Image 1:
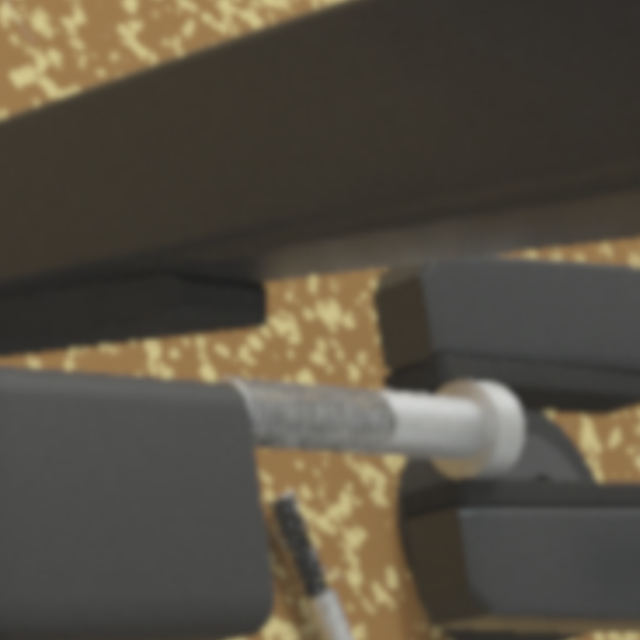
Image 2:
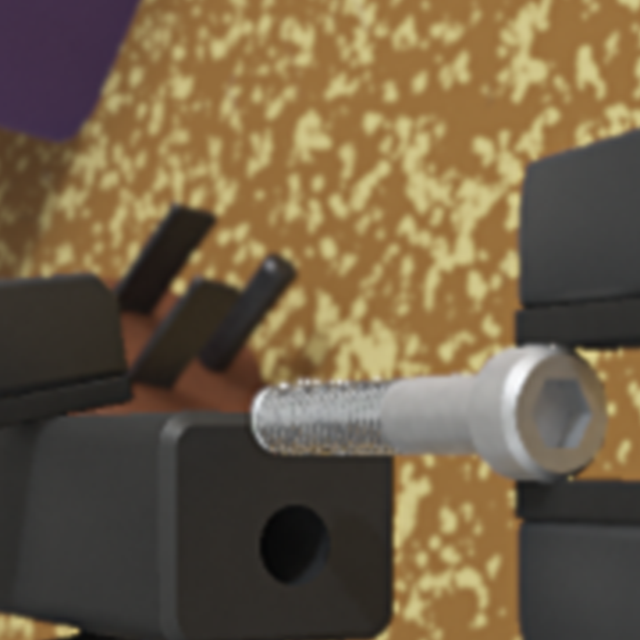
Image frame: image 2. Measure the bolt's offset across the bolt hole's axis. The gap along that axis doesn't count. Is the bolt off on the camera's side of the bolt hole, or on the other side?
the camera's side
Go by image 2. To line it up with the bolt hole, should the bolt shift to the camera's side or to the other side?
the other side
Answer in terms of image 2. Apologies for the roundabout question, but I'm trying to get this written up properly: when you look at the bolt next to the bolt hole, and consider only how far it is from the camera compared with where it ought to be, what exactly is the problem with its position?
It's too close to the camera
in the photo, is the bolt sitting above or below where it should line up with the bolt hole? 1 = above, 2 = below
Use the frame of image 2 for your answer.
1
